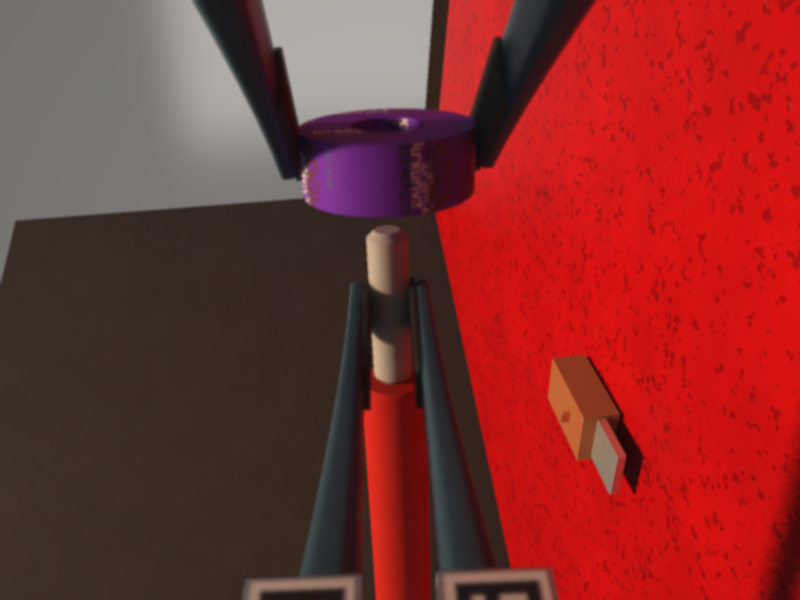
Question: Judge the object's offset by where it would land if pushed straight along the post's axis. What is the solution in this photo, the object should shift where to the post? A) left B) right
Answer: A

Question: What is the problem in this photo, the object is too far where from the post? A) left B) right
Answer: B

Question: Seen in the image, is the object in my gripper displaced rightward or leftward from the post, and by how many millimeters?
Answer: Rightward, 1.0 mm

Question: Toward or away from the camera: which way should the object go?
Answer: Away from the camera

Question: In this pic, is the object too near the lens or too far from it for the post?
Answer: Too near

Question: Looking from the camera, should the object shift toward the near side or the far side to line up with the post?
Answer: Far side
